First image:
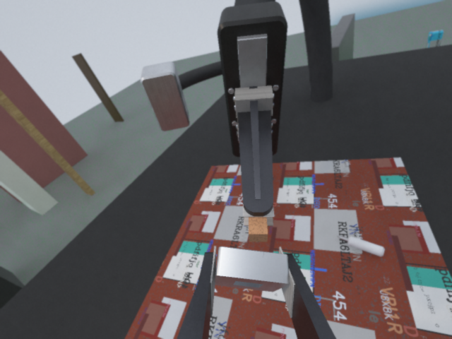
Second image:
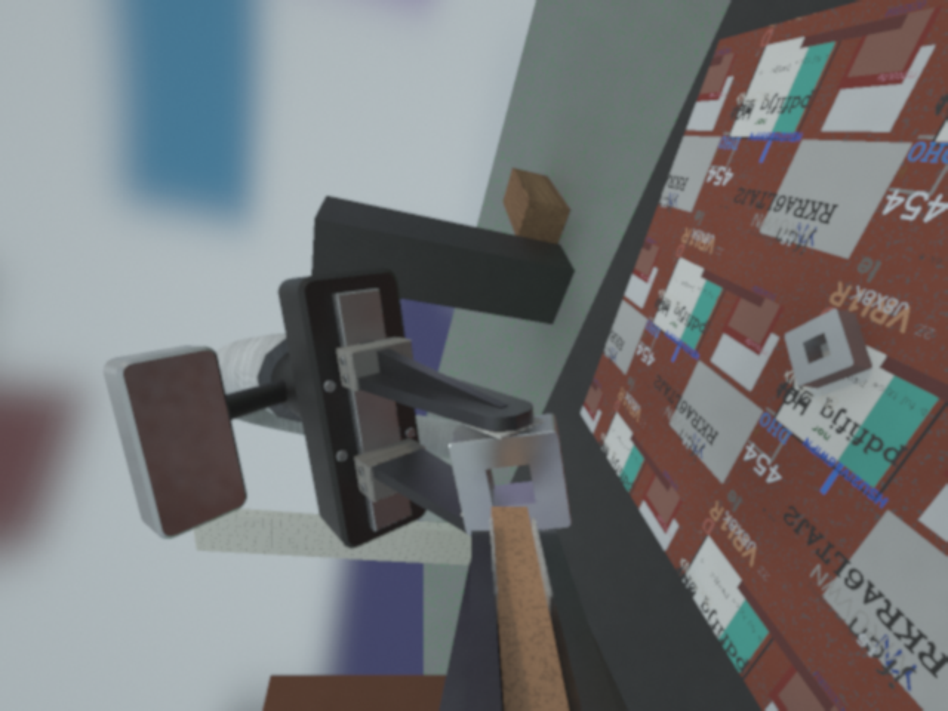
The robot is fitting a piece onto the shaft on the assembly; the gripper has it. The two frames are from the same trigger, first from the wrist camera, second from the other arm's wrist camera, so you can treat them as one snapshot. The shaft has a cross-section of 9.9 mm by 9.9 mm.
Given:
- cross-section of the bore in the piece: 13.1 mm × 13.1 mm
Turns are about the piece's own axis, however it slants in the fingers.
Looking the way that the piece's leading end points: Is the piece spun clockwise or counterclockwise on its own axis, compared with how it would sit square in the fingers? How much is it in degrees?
Clockwise, 3.8 degrees
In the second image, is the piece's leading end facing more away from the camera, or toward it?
Toward
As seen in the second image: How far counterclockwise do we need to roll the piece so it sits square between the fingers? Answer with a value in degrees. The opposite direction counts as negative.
-3.8
